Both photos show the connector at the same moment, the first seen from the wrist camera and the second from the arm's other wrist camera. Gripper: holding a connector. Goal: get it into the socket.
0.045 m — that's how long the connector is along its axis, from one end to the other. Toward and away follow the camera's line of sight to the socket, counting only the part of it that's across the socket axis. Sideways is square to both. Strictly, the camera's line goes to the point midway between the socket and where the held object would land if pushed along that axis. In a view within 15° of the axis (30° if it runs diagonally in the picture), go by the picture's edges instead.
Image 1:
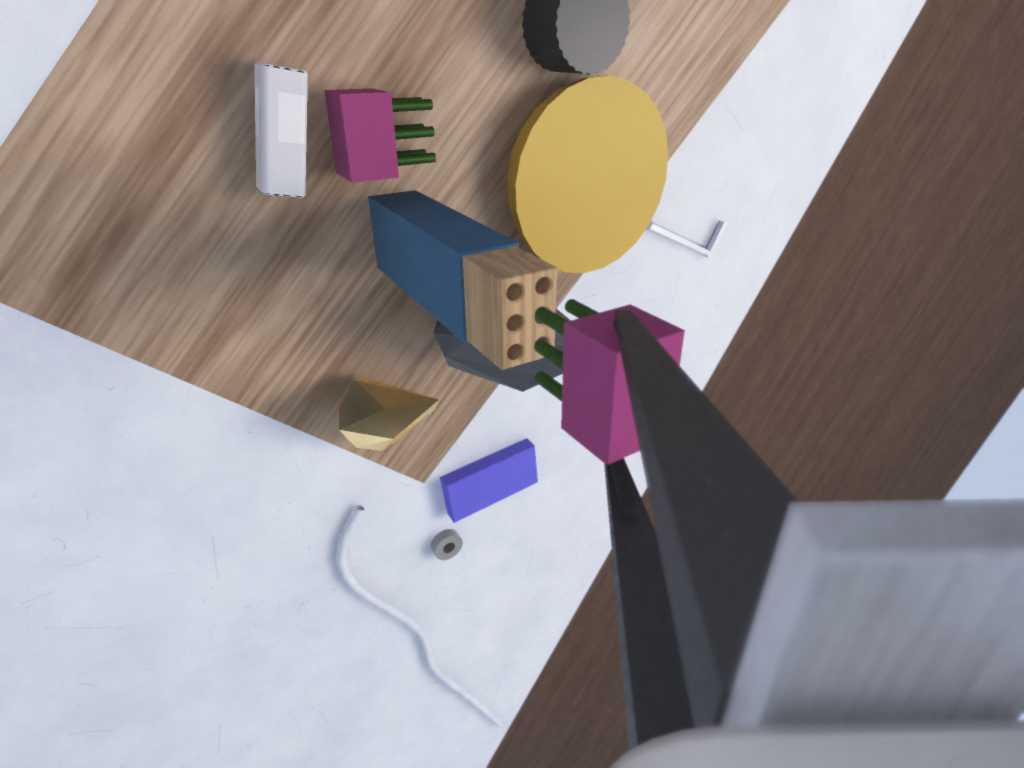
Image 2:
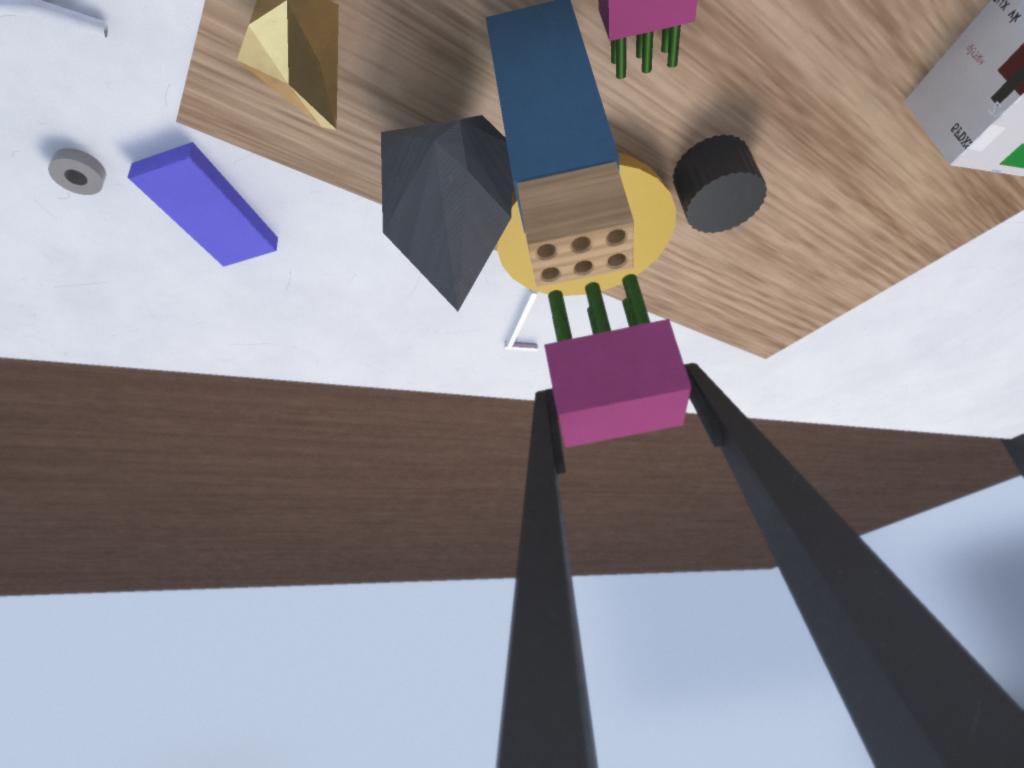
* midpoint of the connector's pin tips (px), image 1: (554,341)
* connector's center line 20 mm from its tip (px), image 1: (591,364)
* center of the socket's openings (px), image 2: (582,256)
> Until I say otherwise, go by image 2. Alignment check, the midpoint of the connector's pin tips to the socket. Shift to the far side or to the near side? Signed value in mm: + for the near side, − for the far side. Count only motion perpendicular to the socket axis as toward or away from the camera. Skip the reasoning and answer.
-2
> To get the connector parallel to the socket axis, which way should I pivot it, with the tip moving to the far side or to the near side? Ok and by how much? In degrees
far side, 1.2°
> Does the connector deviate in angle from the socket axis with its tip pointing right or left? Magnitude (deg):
left, 0.9°
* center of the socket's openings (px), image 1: (529,320)
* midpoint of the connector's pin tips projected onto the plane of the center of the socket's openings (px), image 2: (582,253)
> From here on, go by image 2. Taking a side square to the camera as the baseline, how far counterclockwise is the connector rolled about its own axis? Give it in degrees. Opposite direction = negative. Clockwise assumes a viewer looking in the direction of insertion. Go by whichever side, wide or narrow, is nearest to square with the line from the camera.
-5.7
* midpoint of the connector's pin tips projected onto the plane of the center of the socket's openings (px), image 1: (524,321)
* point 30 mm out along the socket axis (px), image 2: (598,326)
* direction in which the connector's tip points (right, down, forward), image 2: [-0.13, -0.86, 0.49]
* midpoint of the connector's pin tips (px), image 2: (592,297)
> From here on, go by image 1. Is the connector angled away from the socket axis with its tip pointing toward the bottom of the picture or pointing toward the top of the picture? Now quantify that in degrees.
down, 1.5°
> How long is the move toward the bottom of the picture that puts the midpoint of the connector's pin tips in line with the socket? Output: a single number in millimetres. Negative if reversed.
-1
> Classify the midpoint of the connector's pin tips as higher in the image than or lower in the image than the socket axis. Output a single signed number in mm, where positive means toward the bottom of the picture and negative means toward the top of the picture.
1
